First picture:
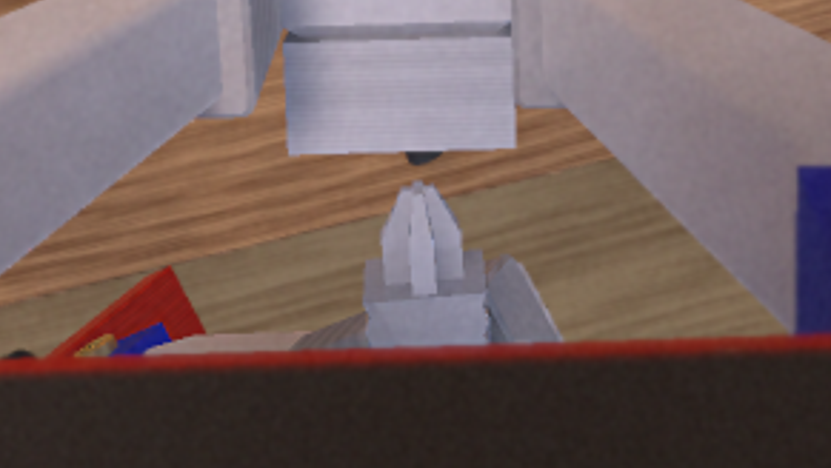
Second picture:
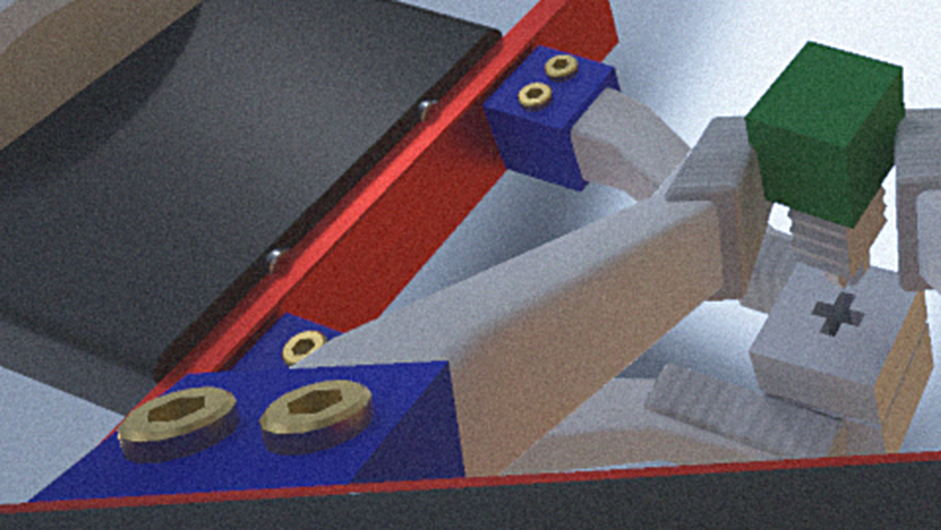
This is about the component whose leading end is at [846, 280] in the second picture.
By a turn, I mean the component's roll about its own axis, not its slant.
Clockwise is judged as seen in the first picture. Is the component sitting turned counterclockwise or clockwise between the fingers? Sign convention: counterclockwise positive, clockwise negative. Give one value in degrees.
26
